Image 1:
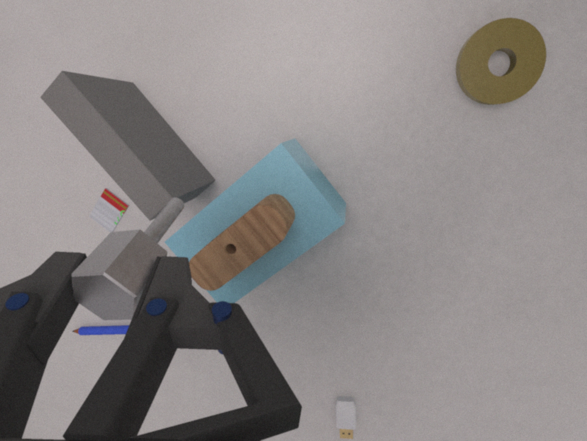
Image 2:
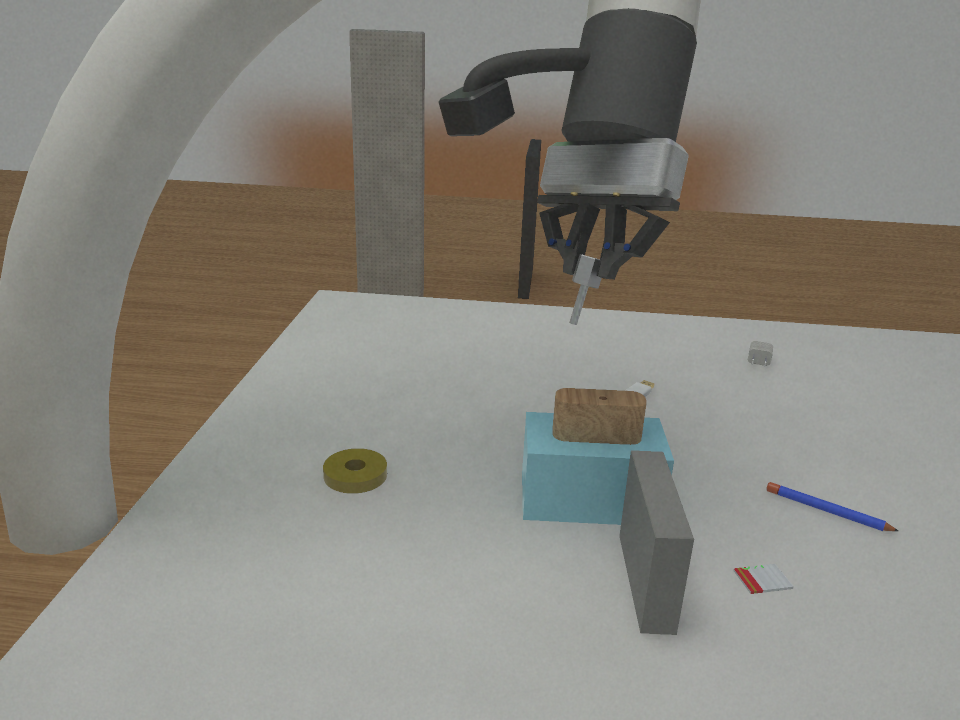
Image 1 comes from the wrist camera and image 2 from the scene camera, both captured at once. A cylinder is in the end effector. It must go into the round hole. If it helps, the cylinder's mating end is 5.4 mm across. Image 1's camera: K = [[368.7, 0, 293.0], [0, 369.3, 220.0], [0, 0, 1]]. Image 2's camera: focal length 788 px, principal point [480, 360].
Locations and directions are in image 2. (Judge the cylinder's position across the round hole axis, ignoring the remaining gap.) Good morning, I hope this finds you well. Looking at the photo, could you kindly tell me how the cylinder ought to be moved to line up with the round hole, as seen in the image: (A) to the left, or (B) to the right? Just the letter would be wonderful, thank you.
B

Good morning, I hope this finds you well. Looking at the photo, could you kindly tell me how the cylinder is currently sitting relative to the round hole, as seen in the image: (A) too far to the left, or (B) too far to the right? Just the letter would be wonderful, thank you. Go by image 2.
A

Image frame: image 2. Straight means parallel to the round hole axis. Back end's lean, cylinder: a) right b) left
a

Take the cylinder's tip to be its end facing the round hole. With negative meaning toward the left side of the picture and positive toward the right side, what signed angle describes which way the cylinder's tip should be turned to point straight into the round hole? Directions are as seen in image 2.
+11°

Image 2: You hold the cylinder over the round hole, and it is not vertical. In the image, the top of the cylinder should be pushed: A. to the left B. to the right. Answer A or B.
A

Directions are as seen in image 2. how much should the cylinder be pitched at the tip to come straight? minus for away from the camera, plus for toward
-16°

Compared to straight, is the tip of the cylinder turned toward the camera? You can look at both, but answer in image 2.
Yes

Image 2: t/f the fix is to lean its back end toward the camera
true

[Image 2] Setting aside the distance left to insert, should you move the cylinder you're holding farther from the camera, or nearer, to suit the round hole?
Farther
